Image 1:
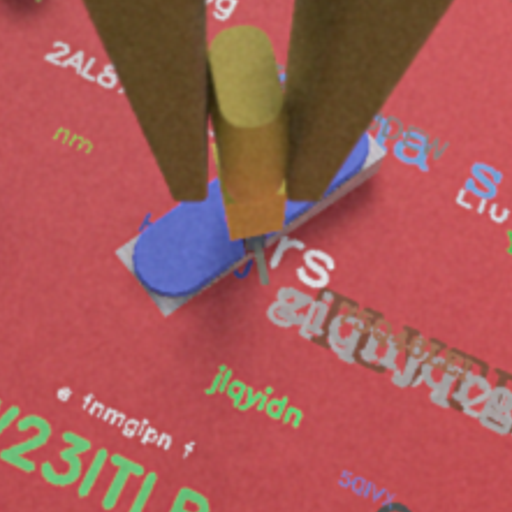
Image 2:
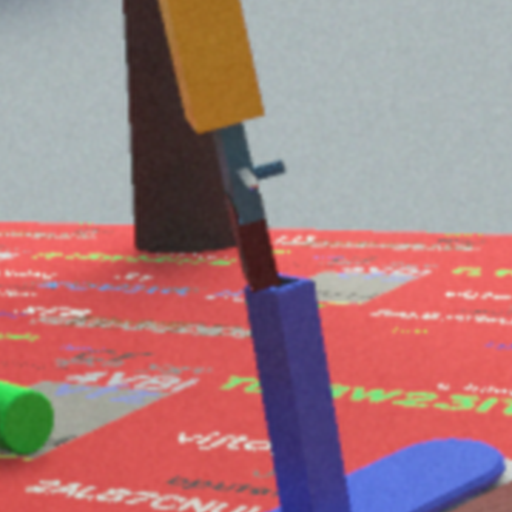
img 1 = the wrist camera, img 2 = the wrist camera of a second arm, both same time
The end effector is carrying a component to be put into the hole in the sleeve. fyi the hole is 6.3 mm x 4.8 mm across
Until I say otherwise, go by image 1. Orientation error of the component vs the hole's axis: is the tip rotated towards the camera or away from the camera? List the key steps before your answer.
If it were straight, the component would be seen about 20° from end-on
It's seen about 12° from end-on
Its back end leans 20 - 12 = 8° towards the camera, so its tip points away from the camera
Answer: away

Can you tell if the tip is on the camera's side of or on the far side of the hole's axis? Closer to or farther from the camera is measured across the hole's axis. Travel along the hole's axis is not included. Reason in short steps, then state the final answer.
Image 1: tip at (252, 239), hole at (255, 130)
Image 2: tip at (262, 282), hole at (278, 281)
Let g be the gap along the axis, d the offset away from image 1's camera, and s the offset to the right in image 1
s ≈ 1.6 mm
In image 1 it looks -21.4 mm out along the axis: 0.46 g + 0.89 d - 0.01 s = -21.4
In image 2 it looks 0.2 mm out along the axis: 0.97 g + 0.25 d - 0.03 s = 0.2
Solving: g = 7.4 mm, d = -27.9 mm
Answer: camera's side

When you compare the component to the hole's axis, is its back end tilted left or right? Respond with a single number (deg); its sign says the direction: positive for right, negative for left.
-2

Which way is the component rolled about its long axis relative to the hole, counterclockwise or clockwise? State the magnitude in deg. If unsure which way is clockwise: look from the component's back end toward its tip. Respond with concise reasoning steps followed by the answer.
Across its tip, its midline runs from (242, 241) to (262, 237)
Matched to the hole, that would run from (244, 245) to (260, 233)
So it's rolled about 26° clockwise
Answer: clockwise, 26°

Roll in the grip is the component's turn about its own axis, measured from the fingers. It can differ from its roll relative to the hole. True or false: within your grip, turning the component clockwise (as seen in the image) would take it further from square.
False

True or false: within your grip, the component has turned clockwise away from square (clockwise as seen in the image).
False
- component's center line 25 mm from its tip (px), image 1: (251, 208)
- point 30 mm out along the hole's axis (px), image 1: (262, 54)
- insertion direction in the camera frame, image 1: [-0.01, 0.25, 0.97]
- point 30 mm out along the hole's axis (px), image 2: (247, 96)
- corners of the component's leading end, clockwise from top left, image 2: (244, 279), (272, 272), (281, 285), (252, 293)
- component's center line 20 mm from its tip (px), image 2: (231, 146)
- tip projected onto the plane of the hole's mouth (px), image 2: (271, 334)
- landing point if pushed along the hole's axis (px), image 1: (251, 251)
